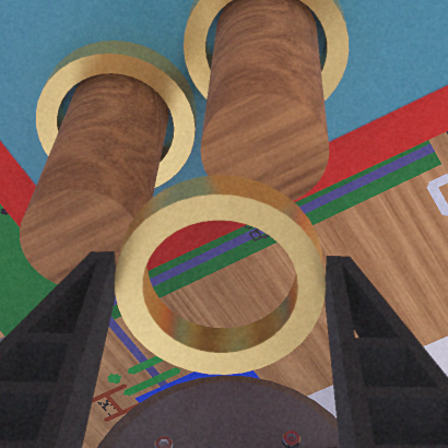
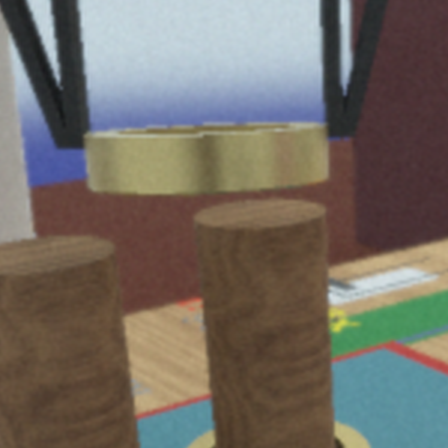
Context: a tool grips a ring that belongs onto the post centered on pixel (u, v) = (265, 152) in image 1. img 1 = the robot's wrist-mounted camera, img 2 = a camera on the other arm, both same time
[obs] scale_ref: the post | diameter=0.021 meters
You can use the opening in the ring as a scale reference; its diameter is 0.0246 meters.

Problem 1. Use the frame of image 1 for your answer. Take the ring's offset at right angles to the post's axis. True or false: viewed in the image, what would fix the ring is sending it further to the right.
True
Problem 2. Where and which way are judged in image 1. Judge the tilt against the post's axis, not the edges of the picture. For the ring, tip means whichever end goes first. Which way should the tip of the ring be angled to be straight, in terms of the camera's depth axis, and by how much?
Toward the camera, 5°
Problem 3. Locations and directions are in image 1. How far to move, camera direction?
17.0 mm toward the camera.
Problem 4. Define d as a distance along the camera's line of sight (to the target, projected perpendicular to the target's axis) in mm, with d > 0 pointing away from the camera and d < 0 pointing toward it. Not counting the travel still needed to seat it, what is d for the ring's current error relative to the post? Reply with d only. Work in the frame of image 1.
17.0
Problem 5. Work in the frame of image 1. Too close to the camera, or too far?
Too far.
